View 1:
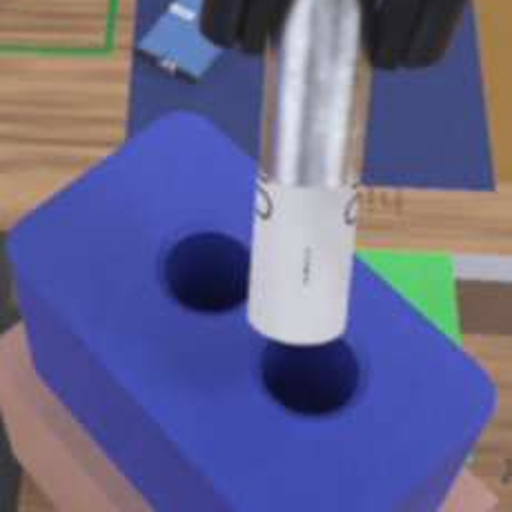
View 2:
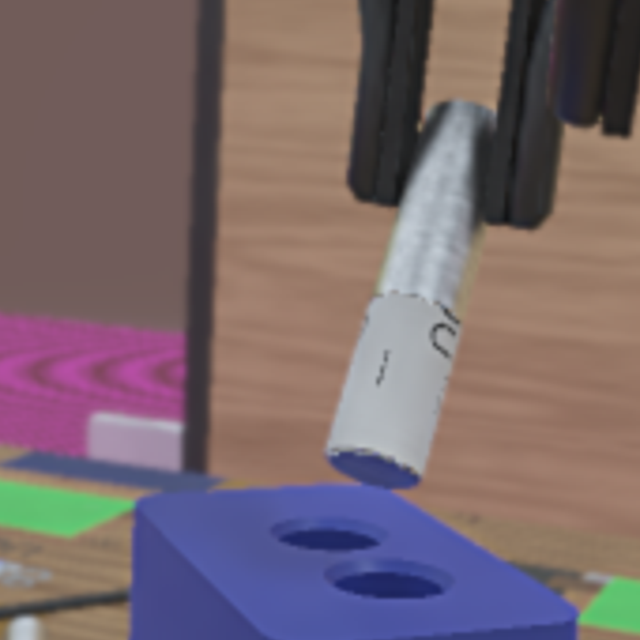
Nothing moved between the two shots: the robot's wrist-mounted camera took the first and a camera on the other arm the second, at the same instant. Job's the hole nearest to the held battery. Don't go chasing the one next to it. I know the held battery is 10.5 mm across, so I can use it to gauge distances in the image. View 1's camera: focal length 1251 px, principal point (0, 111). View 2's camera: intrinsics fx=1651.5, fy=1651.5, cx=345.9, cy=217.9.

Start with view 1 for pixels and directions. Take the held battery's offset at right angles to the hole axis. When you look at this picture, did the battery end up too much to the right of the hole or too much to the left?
left
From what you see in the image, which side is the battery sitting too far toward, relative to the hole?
The left
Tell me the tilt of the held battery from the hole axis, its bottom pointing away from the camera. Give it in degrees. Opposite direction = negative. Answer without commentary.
-34
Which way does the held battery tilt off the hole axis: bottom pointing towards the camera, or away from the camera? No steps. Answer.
Towards
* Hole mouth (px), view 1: (310, 365)
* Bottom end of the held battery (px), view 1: (295, 322)
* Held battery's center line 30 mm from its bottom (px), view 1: (318, 65)
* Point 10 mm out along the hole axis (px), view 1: (318, 328)
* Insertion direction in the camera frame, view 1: [0.11, 0.57, 0.81]
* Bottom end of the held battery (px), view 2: (371, 471)
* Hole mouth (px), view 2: (389, 578)
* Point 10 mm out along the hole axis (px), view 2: (393, 484)
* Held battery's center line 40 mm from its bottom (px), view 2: (461, 151)
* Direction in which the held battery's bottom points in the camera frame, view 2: [-0.27, 0.85, -0.45]
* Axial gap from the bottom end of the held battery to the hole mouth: 11.0 mm
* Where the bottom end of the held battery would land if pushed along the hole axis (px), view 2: (366, 574)
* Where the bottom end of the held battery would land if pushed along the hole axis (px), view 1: (288, 363)
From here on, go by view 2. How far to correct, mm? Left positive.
-2.3 mm
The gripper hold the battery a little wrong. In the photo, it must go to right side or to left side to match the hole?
Right side
